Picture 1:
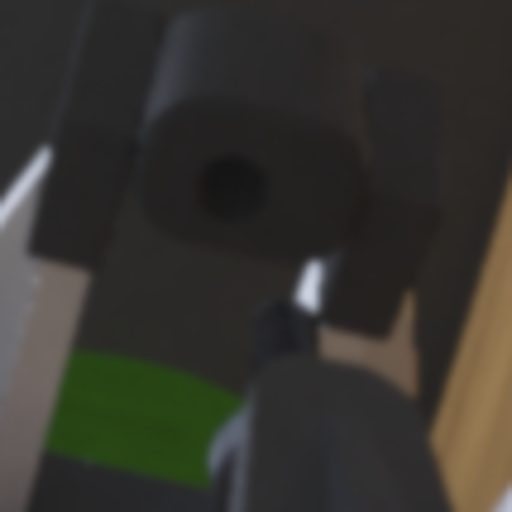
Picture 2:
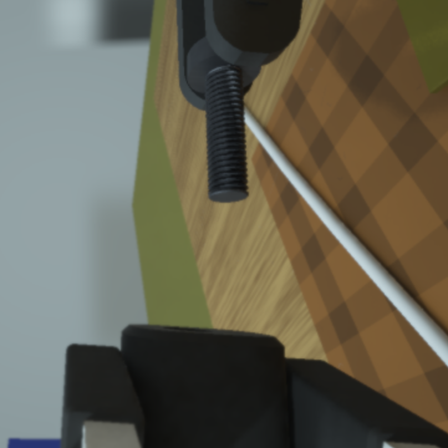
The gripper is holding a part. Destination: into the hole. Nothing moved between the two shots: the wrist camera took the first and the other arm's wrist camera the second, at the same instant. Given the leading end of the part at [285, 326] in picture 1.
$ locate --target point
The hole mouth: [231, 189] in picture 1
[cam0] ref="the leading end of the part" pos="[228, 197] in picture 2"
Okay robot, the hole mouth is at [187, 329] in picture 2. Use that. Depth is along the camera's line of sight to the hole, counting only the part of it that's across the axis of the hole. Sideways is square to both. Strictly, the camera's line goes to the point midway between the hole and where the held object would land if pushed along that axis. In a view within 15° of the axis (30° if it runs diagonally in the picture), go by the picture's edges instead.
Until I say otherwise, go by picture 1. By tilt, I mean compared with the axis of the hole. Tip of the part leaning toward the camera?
No

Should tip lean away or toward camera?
toward

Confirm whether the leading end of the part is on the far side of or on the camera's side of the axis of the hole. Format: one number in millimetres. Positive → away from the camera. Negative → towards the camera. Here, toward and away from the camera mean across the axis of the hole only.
2.5

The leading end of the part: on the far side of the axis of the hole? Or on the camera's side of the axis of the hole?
Far side
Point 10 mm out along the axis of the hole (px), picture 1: [227, 240]
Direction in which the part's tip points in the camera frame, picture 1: [0.04, -0.22, 0.98]
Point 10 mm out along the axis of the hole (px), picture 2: [187, 261]
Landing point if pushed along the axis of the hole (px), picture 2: [231, 332]
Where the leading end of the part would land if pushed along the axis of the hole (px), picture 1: [288, 215]
